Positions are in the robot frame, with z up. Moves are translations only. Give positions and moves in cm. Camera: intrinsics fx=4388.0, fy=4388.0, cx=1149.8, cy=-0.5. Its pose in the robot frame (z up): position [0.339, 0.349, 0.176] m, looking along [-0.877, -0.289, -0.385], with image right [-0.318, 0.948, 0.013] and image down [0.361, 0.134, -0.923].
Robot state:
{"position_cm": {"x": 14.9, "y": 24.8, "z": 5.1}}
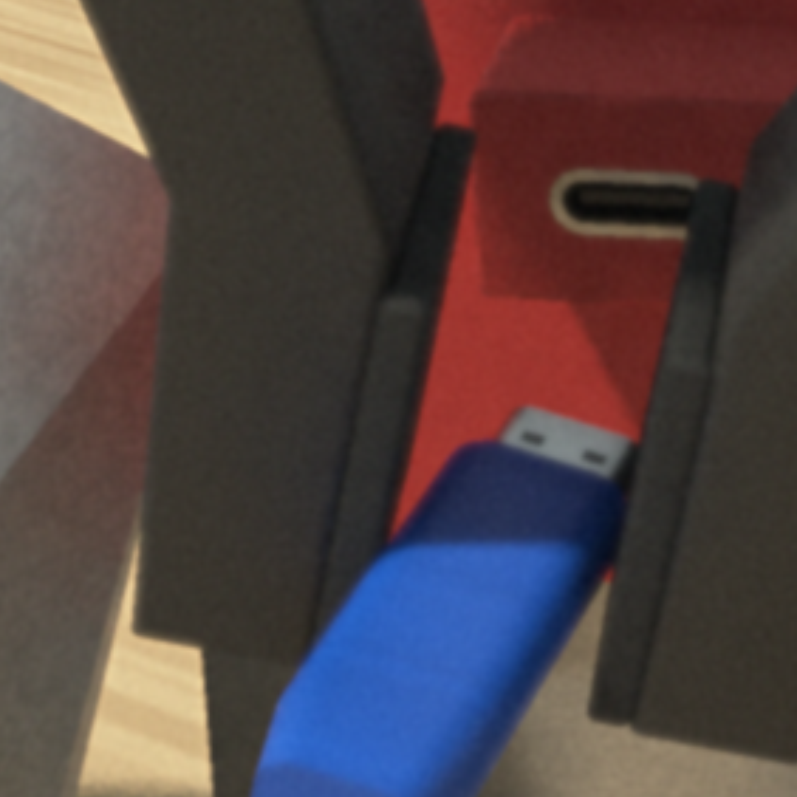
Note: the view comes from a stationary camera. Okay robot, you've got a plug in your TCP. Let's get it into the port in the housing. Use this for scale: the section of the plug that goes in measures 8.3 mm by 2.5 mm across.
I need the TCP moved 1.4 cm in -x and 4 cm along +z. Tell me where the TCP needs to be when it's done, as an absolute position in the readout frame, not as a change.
{"x": 13.5, "y": 24.8, "z": 9.1}
